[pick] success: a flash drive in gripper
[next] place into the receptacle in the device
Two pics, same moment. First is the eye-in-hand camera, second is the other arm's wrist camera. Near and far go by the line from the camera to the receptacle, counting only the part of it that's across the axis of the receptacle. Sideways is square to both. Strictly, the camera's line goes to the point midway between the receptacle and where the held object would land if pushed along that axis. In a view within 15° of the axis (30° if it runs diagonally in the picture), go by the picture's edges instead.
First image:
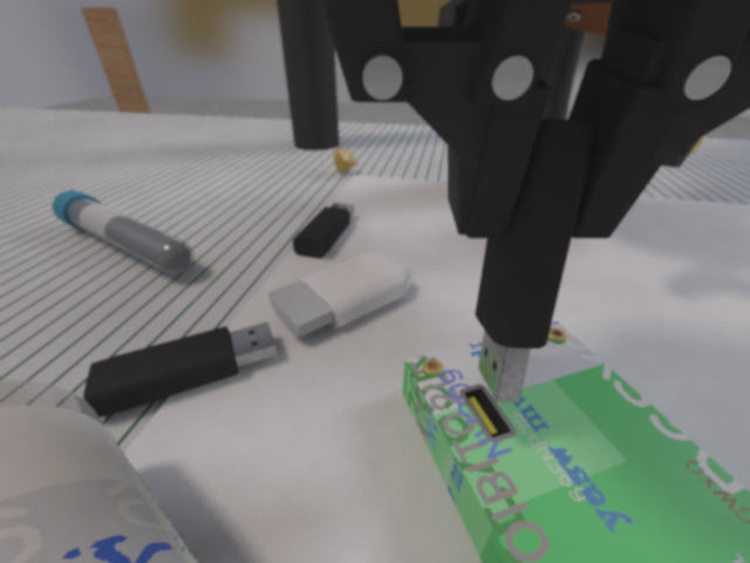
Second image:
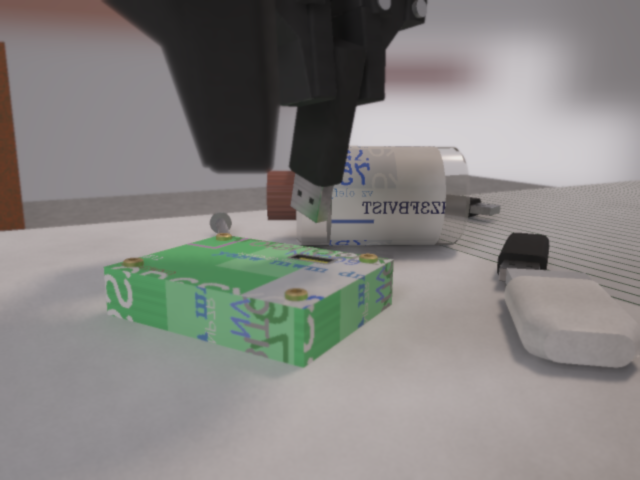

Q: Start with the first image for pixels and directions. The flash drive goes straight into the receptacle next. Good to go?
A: No. Swing the flash drive's top 4 degrees right and 17 degrees closer to the camera, pivoting on its tip. Turn it 18 degrees counterclockwise, as seen from its top. Move the flash drive 3 mm farther from the camera. Then slide it straight in.
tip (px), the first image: (496, 384)
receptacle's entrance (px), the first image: (486, 411)
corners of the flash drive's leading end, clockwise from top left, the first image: (477, 368), (497, 369), (519, 403), (495, 402)
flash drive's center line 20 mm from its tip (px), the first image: (515, 290)
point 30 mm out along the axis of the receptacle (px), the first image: (516, 309)
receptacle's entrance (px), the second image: (312, 258)
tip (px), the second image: (308, 213)
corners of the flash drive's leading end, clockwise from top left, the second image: (289, 206), (301, 203), (327, 221), (315, 224)
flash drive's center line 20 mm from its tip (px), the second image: (319, 148)
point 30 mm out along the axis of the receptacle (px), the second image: (312, 154)
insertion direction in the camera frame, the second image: [-0.01, 0.98, 0.22]
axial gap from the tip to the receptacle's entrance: 13 mm
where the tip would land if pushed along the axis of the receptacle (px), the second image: (308, 256)
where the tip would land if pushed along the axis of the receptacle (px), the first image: (485, 422)
